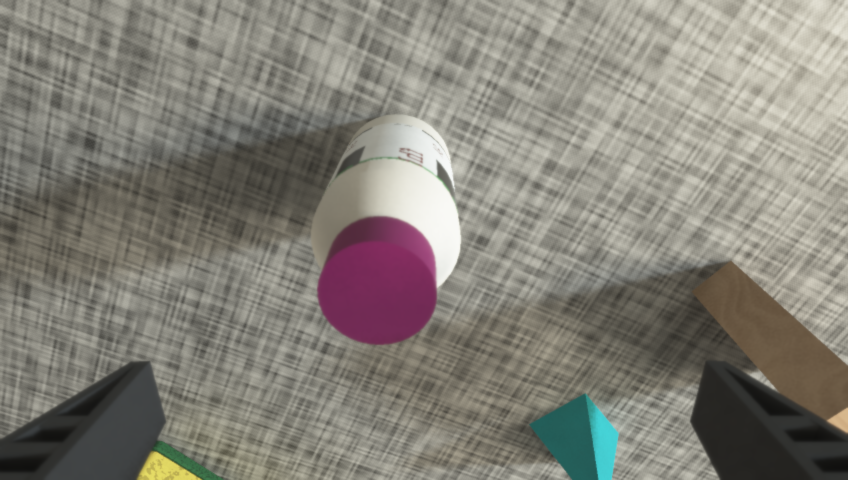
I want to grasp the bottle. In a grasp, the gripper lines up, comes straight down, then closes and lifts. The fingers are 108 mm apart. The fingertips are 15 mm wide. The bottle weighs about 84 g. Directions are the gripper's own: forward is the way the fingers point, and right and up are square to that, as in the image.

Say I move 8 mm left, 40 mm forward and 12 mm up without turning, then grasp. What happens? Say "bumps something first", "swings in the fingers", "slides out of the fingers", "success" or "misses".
success

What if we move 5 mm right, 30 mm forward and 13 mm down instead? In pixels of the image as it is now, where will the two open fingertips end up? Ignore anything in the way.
(237, 354) and (653, 353)

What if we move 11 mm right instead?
(213, 392) and (753, 391)

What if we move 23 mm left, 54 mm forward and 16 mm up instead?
(149, 216) and (536, 215)

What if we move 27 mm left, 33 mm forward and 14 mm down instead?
(123, 348) and (527, 348)

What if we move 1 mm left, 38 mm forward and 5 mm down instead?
(222, 312) and (626, 311)

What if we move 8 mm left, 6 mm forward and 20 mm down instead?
(153, 444) and (632, 444)

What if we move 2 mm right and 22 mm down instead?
(187, 472) and (684, 472)
